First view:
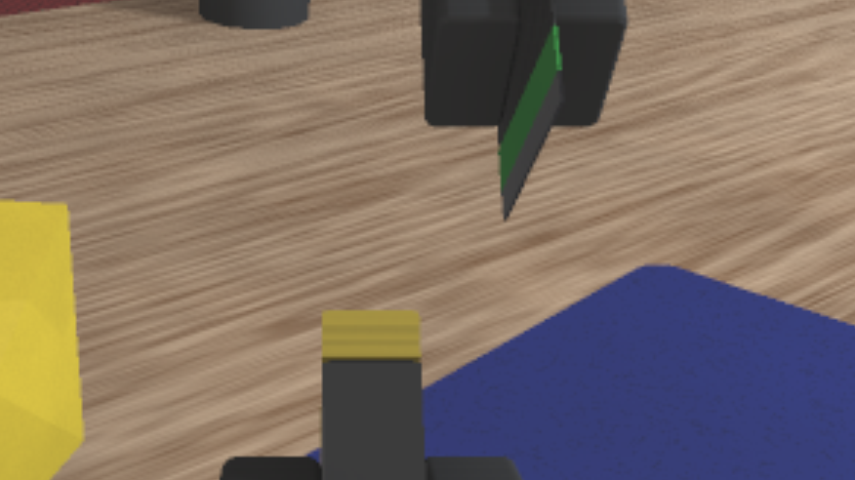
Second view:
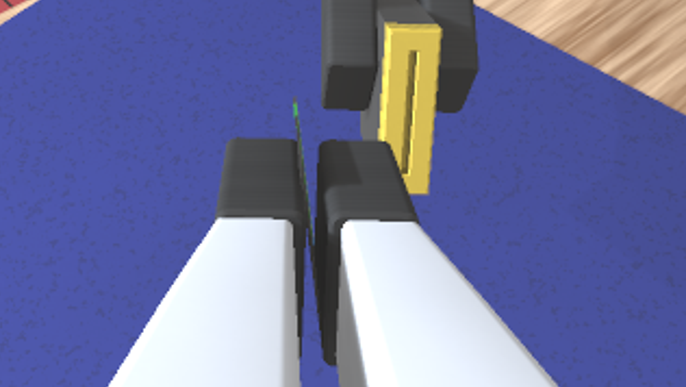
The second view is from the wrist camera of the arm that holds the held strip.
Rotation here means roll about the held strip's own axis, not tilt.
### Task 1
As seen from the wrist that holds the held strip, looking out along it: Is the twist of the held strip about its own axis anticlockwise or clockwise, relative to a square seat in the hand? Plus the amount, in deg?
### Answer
Anticlockwise, 9°
